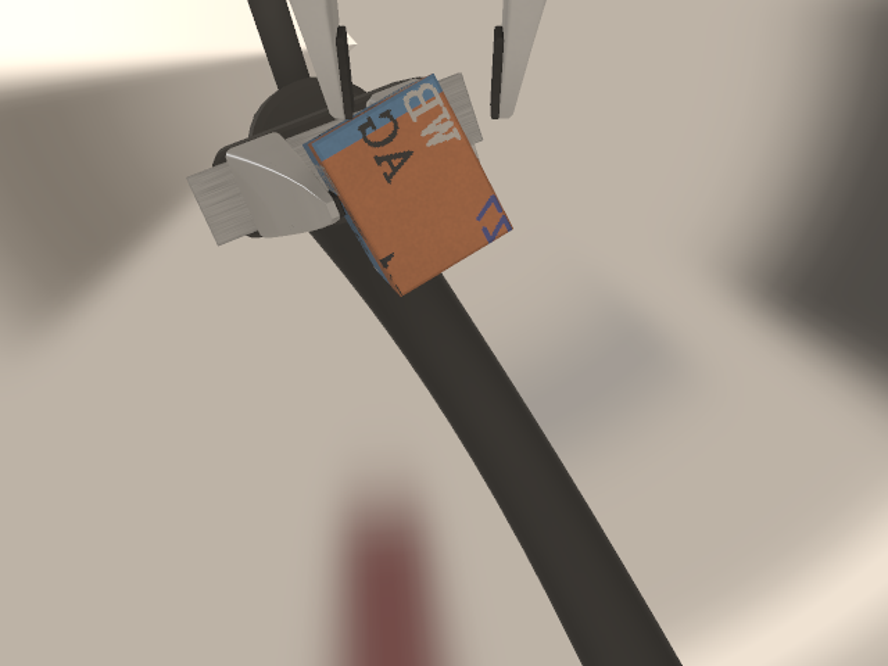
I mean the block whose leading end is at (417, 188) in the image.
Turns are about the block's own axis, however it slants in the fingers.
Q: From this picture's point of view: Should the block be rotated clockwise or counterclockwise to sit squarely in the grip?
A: Clockwise
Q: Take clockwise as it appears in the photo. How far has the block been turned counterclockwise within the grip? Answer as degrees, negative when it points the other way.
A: 8.5
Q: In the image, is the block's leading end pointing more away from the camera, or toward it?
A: Toward
